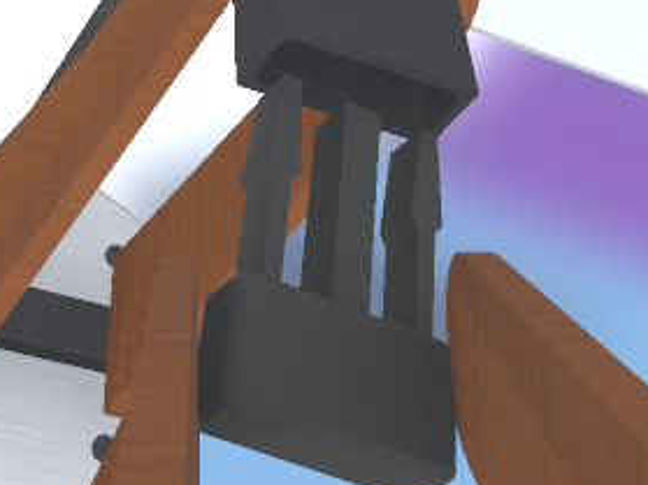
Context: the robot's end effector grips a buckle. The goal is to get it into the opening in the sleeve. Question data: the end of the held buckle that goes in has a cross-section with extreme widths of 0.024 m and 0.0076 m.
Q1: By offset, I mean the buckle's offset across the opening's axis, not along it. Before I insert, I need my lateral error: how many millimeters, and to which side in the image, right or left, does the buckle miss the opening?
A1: 1.7 mm, left
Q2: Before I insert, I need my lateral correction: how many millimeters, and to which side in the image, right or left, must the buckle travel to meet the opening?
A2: 1.7 mm, right
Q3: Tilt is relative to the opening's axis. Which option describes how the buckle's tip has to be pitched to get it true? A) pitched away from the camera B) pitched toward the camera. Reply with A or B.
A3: A
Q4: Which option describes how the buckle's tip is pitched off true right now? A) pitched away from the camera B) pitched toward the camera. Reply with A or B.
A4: B
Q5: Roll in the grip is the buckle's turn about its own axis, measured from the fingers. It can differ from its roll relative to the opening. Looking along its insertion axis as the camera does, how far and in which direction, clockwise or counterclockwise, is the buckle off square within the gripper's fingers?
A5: It's 27° clockwise off square in the fingers.
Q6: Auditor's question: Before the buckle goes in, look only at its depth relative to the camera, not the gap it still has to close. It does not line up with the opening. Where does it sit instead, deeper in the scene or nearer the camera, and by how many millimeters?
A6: Deeper in the scene, 3.6 mm
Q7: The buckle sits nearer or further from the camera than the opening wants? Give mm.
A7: Further, 3.6 mm.
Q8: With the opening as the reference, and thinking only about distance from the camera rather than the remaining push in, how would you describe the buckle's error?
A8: Further from the camera than the target
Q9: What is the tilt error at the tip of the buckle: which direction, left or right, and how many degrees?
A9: Right, 10°
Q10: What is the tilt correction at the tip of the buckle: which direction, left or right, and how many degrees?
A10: Left, 10°
